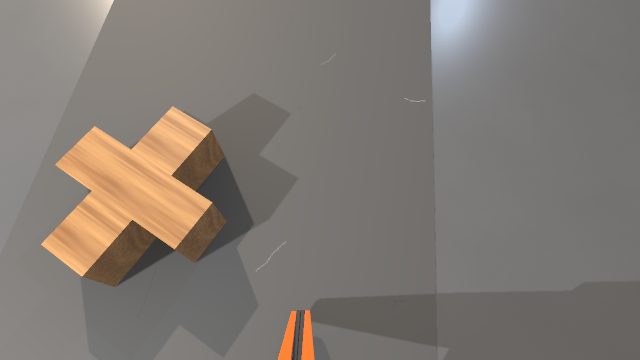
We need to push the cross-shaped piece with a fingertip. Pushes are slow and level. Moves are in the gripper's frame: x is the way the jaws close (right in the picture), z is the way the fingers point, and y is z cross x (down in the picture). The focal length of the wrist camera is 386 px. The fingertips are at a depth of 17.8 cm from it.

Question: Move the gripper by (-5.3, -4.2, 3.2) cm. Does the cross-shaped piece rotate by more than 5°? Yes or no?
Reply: Yes
